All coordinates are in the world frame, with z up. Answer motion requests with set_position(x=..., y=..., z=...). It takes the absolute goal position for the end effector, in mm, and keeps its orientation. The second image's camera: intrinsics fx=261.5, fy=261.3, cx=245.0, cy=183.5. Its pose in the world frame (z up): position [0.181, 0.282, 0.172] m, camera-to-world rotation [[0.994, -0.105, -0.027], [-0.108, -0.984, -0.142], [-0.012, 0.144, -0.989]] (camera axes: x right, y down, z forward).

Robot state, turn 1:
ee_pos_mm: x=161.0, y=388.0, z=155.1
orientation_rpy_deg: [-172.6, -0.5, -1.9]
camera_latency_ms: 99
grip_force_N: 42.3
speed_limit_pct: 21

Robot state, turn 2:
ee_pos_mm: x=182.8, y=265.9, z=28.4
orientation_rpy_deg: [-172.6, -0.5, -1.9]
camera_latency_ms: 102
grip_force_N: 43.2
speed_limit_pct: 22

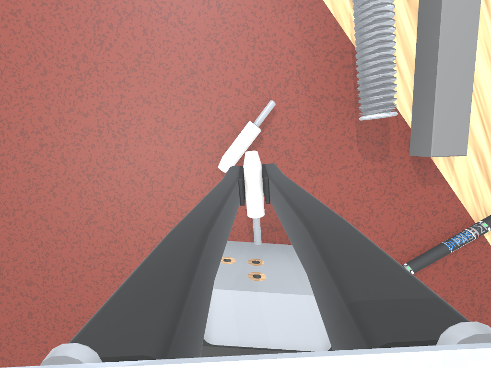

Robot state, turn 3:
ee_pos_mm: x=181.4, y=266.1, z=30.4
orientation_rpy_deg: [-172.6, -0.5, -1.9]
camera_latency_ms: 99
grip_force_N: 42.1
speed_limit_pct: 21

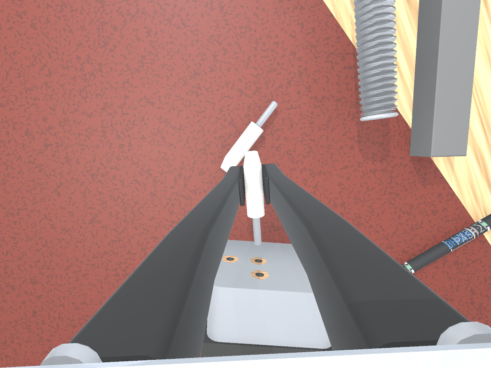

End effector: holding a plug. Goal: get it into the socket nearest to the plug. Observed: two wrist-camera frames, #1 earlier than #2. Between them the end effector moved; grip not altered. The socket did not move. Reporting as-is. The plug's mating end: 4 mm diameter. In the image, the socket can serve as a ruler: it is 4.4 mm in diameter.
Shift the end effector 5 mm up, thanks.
set_position(x=181.4, y=266.1, z=35.4)
